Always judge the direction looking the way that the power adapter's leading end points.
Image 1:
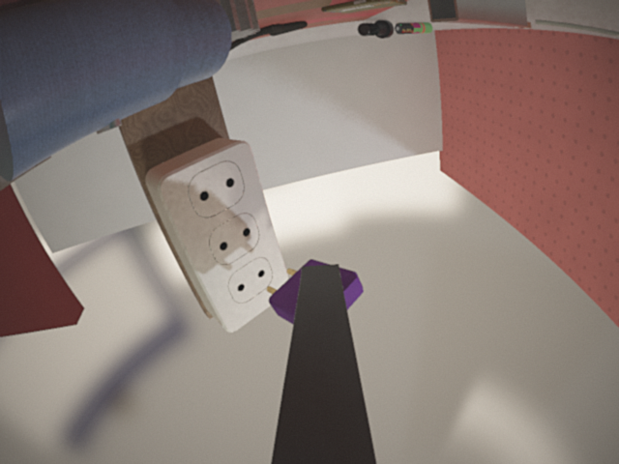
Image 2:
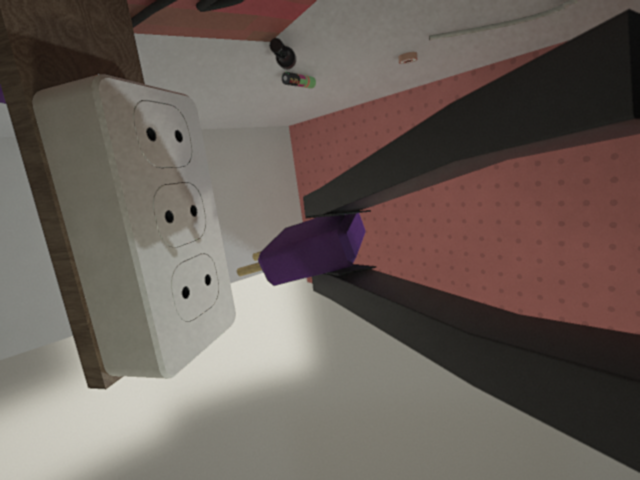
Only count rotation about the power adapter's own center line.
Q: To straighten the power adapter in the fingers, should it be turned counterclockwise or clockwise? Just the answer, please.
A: Clockwise
